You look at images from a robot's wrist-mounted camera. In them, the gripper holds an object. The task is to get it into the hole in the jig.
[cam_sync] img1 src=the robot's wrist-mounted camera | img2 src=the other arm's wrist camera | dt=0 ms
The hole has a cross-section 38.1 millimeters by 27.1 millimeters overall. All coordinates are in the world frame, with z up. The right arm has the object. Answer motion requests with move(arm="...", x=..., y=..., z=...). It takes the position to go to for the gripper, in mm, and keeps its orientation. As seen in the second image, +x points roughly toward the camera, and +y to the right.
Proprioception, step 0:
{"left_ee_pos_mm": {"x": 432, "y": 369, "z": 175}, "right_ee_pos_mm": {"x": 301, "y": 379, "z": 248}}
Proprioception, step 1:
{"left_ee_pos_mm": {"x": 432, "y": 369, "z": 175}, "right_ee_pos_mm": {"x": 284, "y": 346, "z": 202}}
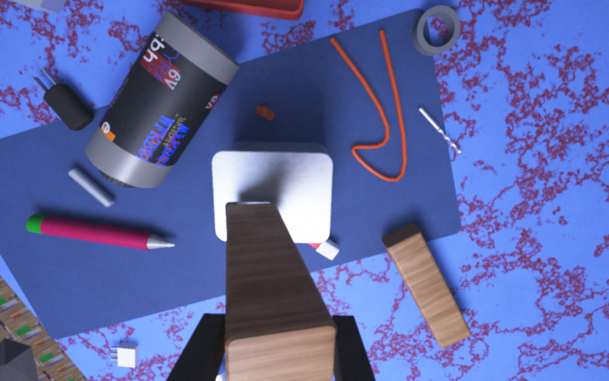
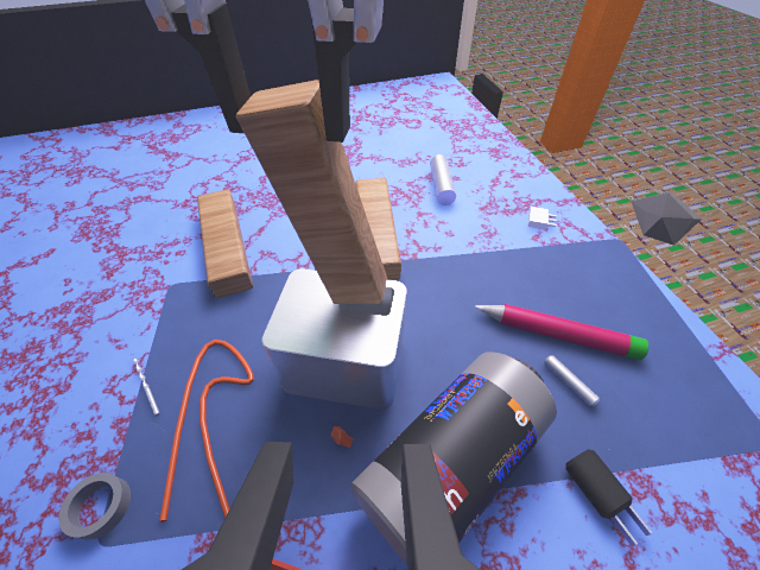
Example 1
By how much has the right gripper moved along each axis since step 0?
{"x": -17, "y": -33, "z": -46}

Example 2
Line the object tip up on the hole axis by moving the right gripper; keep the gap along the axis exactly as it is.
move(arm="right", x=282, y=351, z=202)
